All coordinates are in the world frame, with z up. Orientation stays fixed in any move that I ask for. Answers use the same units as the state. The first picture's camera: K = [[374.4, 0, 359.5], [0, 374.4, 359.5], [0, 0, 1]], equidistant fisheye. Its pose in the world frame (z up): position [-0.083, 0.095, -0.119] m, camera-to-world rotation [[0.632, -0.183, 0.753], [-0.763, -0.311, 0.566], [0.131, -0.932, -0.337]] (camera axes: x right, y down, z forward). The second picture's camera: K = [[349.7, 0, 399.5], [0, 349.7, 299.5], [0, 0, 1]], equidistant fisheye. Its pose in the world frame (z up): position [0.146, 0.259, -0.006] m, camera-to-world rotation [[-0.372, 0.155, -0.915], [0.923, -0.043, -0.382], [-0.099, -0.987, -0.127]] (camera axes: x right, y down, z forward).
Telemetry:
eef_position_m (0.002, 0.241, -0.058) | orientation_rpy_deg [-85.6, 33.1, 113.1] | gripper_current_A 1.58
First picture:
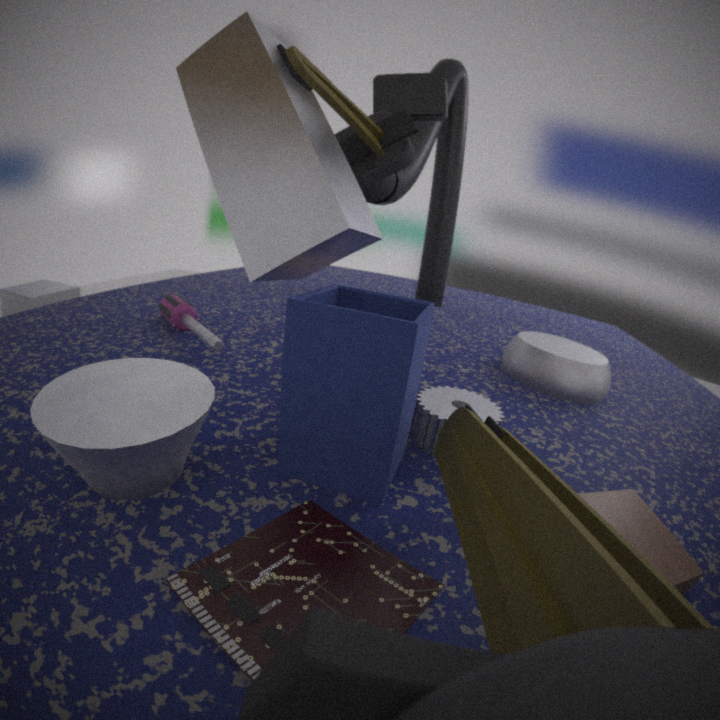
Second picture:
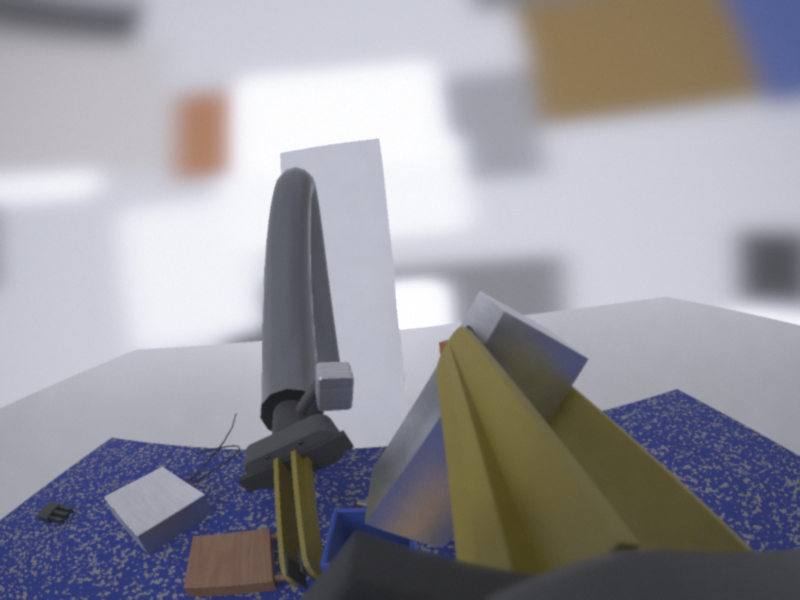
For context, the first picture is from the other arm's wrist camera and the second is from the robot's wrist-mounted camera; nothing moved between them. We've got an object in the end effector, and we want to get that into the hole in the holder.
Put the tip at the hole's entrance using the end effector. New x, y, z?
(0.014, 0.225, -0.072)

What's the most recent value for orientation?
[-85.6, 33.1, 113.1]
